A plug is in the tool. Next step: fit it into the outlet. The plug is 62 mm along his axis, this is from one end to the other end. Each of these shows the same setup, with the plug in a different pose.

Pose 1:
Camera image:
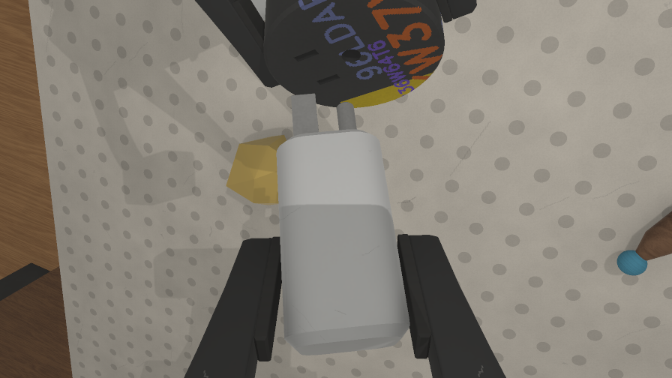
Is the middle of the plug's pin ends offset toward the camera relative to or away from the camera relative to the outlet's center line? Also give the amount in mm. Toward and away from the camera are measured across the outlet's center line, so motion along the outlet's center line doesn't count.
away, 0.2 mm

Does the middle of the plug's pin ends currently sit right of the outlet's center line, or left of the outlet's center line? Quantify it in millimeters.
left, 2.8 mm
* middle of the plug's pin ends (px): (323,108)
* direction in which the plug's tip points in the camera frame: [-0.10, -0.90, 0.43]

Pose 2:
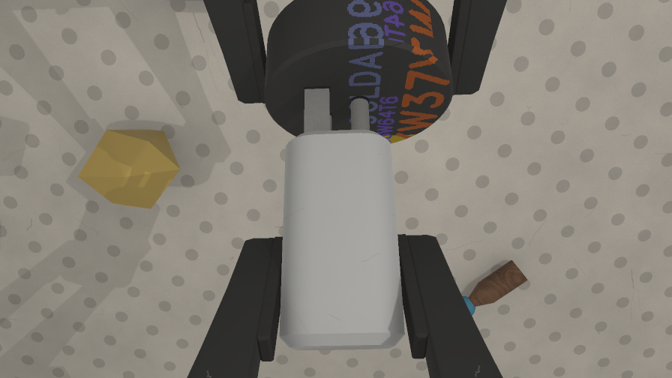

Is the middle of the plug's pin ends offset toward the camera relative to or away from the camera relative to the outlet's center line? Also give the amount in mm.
0.0 mm

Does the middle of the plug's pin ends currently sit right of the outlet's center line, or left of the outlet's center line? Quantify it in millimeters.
0.0 mm
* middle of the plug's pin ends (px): (337,102)
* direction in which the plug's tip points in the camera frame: [-0.02, -0.92, 0.38]

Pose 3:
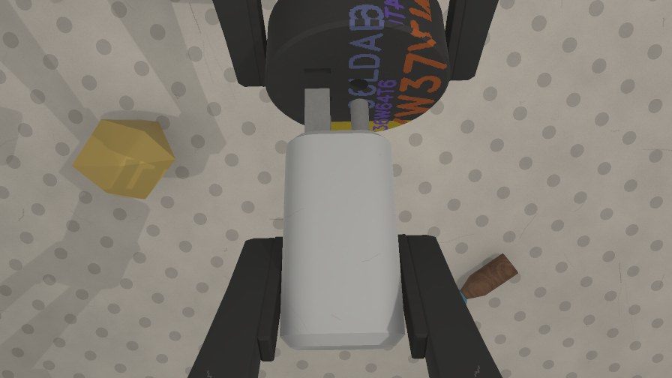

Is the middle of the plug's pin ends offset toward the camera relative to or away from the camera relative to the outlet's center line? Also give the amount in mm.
0.0 mm

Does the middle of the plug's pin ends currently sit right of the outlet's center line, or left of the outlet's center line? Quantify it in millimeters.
0.0 mm
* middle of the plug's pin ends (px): (337,102)
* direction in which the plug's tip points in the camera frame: [-0.02, -0.92, 0.38]

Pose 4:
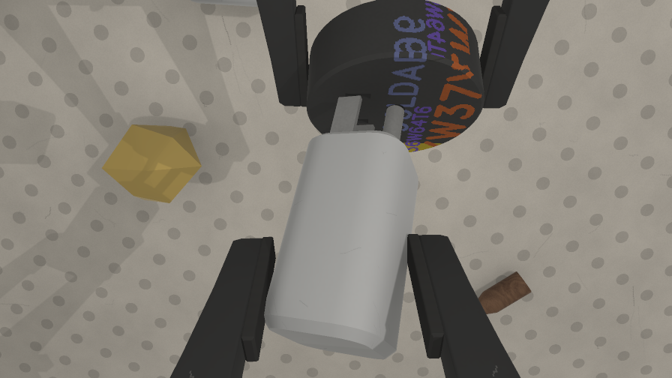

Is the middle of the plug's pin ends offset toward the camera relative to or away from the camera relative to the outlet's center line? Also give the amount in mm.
toward, 4.8 mm
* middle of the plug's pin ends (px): (375,110)
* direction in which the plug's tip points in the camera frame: [0.20, -0.88, 0.44]

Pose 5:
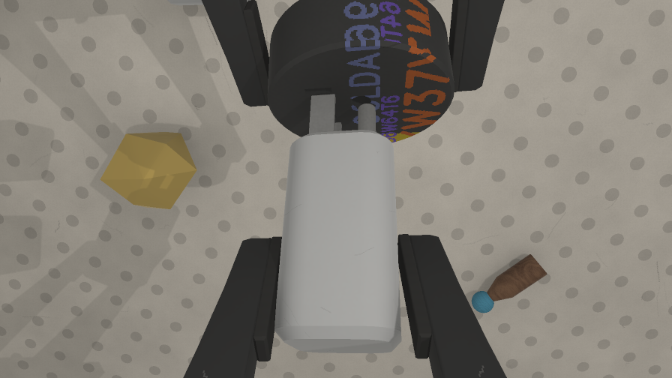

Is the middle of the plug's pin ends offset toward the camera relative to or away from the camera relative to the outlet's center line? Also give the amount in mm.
away, 1.5 mm

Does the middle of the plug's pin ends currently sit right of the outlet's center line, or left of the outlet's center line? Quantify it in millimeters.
right, 1.5 mm
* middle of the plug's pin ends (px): (345,109)
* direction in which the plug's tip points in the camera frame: [0.03, -0.89, 0.45]

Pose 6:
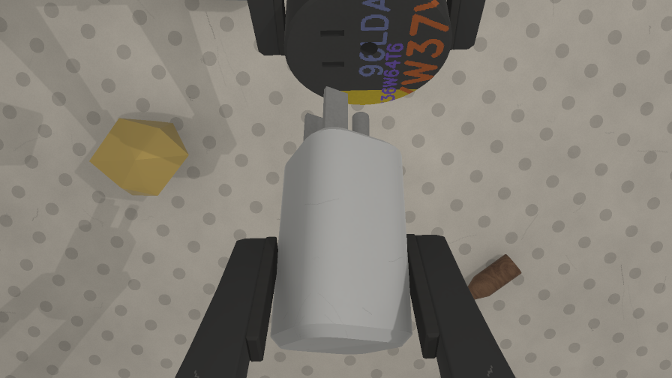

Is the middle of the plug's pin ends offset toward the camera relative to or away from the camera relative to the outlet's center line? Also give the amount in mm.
toward, 0.8 mm

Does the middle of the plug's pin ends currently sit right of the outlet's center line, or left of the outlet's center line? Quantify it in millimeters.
left, 2.7 mm
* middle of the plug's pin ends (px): (342,109)
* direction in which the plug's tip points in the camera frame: [0.02, -0.89, 0.46]

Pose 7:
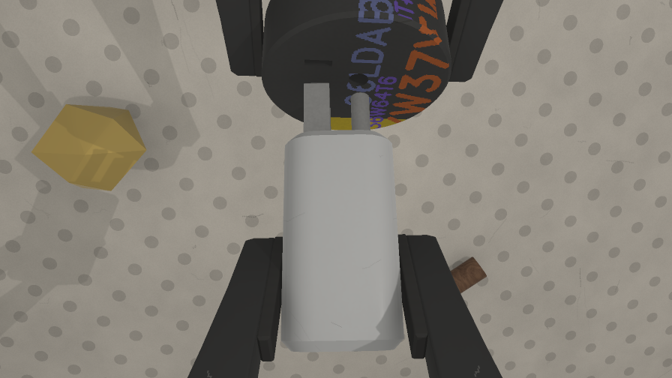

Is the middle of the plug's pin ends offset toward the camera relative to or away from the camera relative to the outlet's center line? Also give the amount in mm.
0.0 mm

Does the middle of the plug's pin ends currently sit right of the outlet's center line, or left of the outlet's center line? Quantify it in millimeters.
right, 0.2 mm
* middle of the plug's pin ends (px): (337,96)
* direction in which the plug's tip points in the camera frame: [-0.02, -0.95, 0.30]

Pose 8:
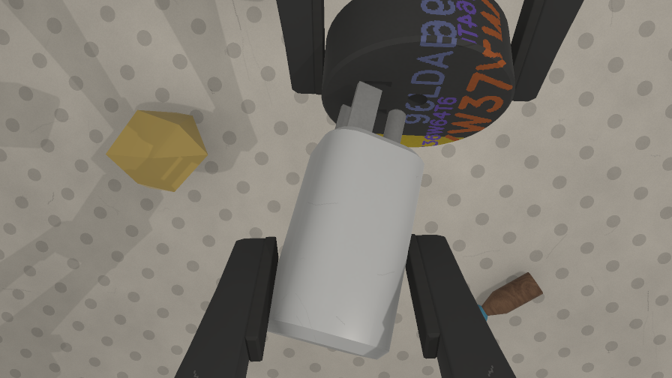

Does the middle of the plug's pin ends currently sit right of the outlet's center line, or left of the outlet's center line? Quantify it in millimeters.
left, 4.5 mm
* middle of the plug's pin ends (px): (378,105)
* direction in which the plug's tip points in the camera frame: [0.24, -0.90, 0.36]
